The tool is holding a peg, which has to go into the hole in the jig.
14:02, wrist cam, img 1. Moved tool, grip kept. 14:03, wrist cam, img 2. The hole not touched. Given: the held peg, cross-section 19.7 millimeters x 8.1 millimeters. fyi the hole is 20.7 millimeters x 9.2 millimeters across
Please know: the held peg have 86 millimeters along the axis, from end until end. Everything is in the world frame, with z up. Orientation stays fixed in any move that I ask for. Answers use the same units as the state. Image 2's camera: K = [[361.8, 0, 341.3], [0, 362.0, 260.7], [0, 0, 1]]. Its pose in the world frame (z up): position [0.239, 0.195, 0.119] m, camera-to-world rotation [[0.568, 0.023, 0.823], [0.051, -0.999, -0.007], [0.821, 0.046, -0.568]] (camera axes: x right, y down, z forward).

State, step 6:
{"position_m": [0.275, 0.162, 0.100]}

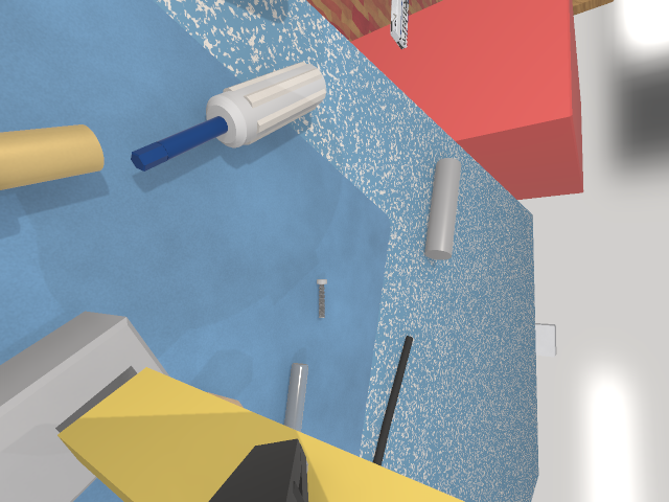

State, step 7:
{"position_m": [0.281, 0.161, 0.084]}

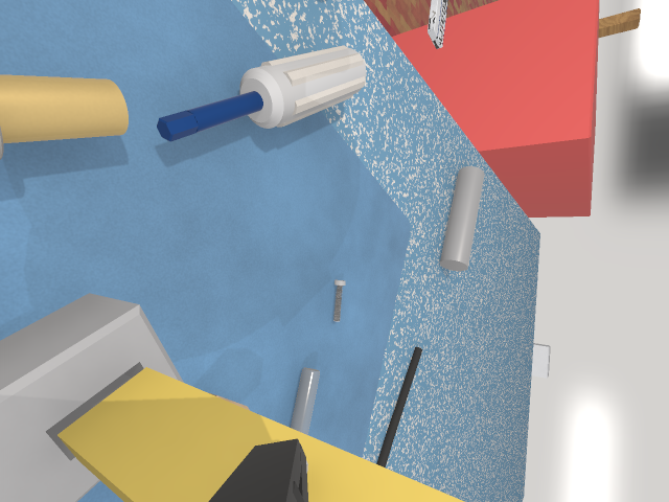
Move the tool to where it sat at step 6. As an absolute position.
[0.275, 0.162, 0.100]
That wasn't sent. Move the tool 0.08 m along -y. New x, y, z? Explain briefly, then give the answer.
Now at [0.281, 0.161, 0.084]
Move by [0.000, -0.080, 0.000]
x: 0.281 + 0.000 = 0.281
y: 0.161 - 0.080 = 0.081
z: 0.084 + 0.000 = 0.084
Answer: [0.281, 0.081, 0.084]
